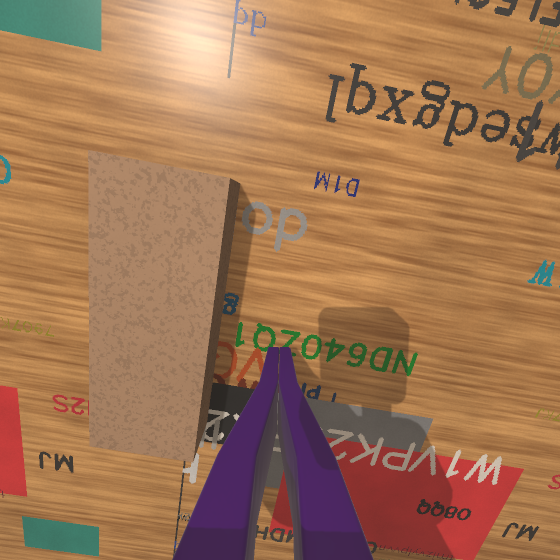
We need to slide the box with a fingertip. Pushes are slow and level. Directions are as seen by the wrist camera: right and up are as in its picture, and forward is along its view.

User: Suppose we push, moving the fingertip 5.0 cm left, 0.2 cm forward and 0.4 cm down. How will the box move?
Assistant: It slides, and turns clockwise by about 20° (seen from above).

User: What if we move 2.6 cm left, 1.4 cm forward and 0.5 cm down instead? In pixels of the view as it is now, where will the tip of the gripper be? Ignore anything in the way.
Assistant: [228, 370]
